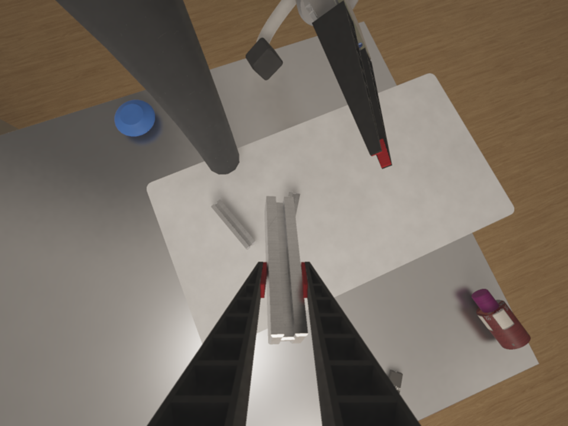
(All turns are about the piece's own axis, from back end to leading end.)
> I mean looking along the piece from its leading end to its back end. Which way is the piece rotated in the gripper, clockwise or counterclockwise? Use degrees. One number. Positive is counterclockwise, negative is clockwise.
7
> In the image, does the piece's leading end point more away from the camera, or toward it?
Away
